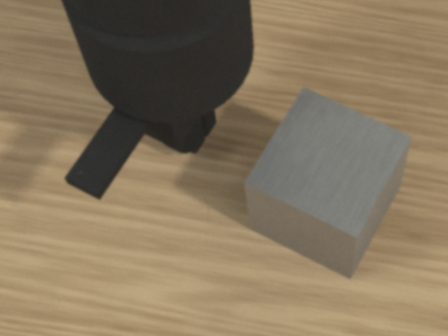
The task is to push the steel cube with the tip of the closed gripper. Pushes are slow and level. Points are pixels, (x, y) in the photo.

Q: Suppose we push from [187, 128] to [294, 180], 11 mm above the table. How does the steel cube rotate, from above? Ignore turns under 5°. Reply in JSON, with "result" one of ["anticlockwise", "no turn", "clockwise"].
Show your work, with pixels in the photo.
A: In the photo, it goes mostly right.
The center of mass is at [327, 184]. Projected to the push's height, it's at [326, 198].
The push's line passes through the center of mass.
Pushing right, through the center of mass, slides it with almost no turn.
Answer: {"result": "no turn"}
